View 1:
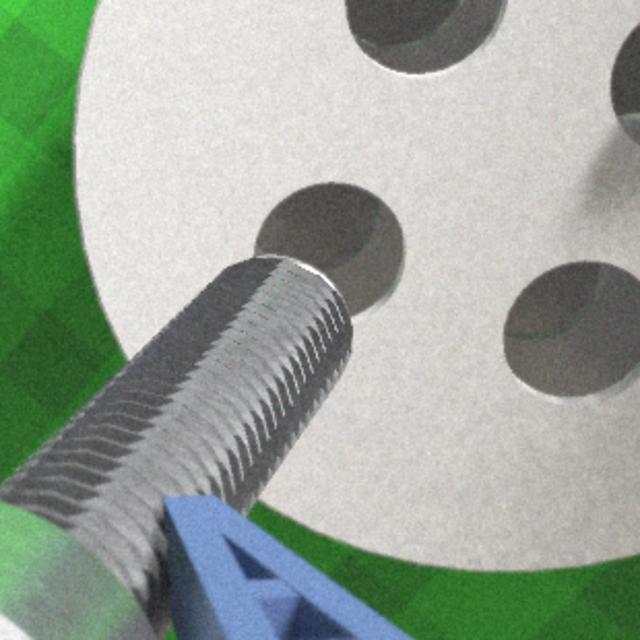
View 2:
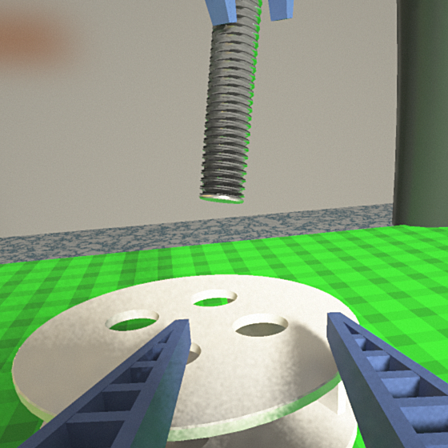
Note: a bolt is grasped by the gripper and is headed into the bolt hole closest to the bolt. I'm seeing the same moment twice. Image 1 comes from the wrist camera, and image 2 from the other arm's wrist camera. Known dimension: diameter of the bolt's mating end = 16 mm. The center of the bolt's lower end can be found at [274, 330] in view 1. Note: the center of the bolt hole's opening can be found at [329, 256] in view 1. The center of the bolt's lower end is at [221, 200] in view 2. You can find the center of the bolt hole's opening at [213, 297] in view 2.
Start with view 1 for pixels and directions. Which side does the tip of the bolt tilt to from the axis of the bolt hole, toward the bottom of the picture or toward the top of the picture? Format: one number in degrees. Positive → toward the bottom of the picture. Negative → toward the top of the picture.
-3

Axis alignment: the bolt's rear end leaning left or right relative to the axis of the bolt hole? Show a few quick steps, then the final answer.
Tip at [274, 330]
50 mm back along its center line: [100, 537]
If it were straight, that would be at [305, 523]
The difference has a component of 203.1 px left
At about 14.13 px/mm, that's 203.1 / 14.13 = 14.4 mm
Its rear end leans asin(14.4 / 50) = 17° that way, so its tip points right
Answer: left

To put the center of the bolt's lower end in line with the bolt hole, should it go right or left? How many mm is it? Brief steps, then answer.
Tip at [274, 330], bolt hole at [329, 256]
Gap along the axis ≈ 33.1 mm
Pushed straight in, it lands at [262, 253]
Its miss has a component of 67.2 px left
Scale that way ≈ 8.84 px/mm
Offset = 67.2 / 8.84 = 7.6 mm
Answer: 7.6 mm right
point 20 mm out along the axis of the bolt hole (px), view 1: [343, 301]
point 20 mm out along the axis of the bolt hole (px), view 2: [208, 243]
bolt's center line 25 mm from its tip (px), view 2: [227, 125]
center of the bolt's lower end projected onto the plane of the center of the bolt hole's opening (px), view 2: [228, 291]

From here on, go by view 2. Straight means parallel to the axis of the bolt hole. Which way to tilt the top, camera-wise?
Toward the camera.

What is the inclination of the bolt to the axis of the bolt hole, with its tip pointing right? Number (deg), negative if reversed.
-10

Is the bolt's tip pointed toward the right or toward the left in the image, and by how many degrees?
Toward the left, 10°

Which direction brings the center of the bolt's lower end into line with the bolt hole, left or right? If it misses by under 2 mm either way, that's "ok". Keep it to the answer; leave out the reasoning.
left
